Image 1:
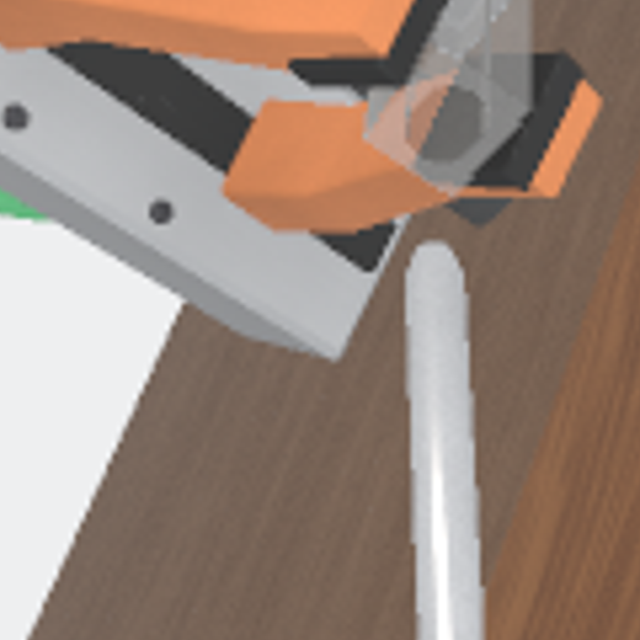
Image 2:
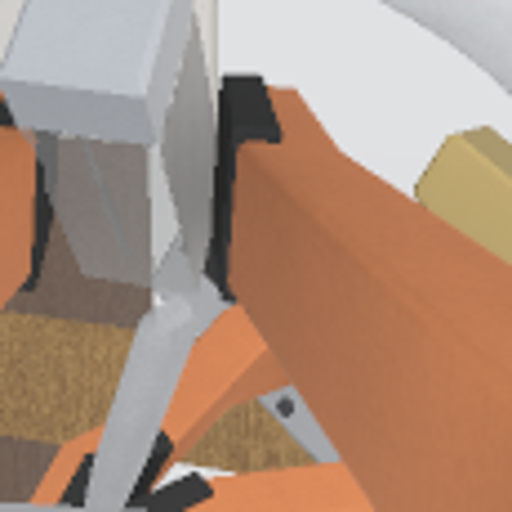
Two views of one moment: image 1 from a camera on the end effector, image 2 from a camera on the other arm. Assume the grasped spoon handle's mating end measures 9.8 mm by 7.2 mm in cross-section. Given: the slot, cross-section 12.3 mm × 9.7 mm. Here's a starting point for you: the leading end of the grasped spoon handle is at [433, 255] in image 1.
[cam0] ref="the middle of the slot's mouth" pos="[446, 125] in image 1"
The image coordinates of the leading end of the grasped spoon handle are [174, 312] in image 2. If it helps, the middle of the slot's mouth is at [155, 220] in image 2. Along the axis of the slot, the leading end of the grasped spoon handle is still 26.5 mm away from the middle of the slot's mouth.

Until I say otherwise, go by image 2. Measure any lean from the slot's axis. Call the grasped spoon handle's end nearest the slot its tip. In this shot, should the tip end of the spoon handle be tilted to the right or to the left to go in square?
It should be tilted to the left.

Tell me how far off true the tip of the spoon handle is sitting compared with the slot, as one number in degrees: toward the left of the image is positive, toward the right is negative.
-21°

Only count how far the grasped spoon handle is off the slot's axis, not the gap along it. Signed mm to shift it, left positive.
-1.3 mm

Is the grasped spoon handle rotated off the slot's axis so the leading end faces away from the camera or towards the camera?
away

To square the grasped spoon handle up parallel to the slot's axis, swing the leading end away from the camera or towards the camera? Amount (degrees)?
towards, 5 degrees

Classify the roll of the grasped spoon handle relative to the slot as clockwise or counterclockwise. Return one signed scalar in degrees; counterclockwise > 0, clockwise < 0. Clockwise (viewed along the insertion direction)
37

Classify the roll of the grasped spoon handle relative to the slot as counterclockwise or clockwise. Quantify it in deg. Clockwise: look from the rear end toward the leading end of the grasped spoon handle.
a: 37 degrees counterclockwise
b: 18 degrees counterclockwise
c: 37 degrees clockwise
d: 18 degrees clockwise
a

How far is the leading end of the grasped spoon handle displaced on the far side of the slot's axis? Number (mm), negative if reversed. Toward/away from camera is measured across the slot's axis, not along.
-1.3
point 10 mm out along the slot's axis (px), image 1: [443, 167]
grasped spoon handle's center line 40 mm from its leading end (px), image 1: [447, 561]
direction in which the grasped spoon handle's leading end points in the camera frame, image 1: [-0.05, -0.93, 0.35]
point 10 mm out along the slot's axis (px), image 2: [165, 253]
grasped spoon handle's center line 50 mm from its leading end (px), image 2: [116, 470]
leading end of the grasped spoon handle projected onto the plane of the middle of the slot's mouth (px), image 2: [149, 233]
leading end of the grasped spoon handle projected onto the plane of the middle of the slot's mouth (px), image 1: [441, 136]
